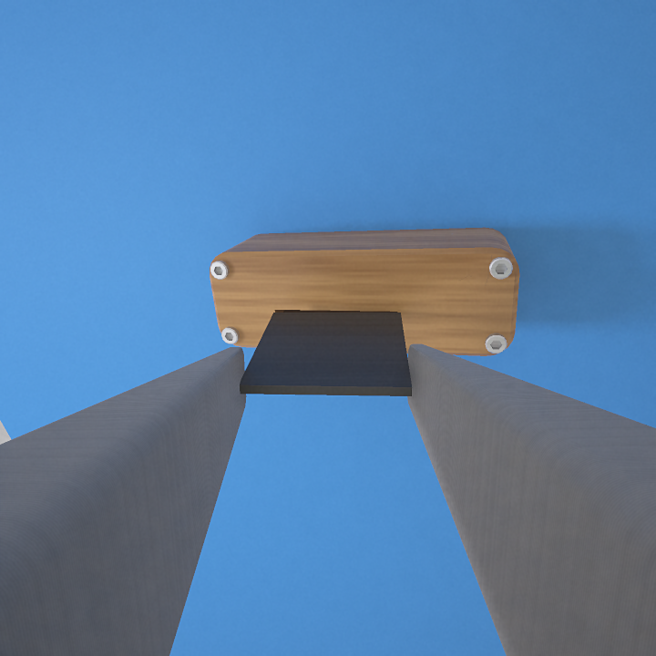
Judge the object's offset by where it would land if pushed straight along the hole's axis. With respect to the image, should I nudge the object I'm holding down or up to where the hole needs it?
down
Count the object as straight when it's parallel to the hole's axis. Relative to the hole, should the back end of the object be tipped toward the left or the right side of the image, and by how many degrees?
Toward the left side, 9.2 degrees
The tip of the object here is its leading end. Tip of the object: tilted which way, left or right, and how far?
9.2° to the left
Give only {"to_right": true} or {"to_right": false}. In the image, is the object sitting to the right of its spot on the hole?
{"to_right": true}
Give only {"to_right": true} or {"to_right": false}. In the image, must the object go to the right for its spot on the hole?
{"to_right": false}
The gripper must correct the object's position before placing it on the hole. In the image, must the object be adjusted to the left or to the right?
To the left
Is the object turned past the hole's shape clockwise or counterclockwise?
clockwise
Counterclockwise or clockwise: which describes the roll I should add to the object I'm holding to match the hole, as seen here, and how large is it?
Counterclockwise, 2.5°.
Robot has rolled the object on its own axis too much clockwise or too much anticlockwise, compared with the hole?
clockwise
